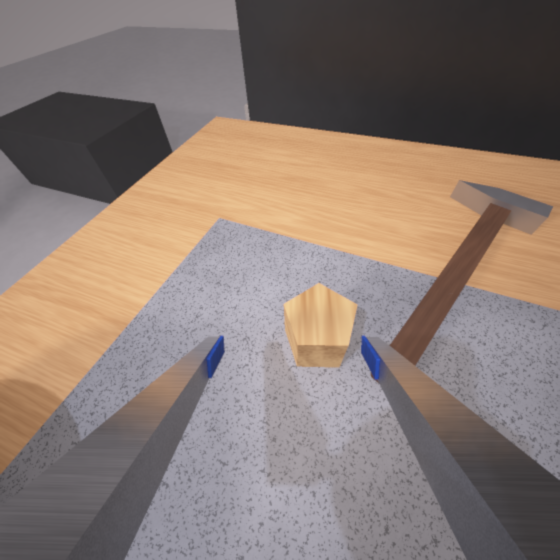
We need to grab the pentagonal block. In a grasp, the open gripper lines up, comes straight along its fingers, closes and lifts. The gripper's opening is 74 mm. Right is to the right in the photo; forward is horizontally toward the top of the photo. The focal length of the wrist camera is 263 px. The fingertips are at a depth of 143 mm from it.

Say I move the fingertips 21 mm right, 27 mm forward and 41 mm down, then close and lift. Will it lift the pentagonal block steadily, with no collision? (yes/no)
yes

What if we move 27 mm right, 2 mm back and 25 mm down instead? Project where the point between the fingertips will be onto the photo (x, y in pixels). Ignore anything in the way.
[335, 362]

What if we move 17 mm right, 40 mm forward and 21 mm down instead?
[315, 301]

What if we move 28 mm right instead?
[343, 343]

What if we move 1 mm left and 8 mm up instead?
[289, 337]

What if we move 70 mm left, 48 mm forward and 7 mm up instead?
[180, 270]

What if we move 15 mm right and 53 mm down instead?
[314, 374]

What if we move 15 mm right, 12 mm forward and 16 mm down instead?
[315, 336]

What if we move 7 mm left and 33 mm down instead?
[280, 364]
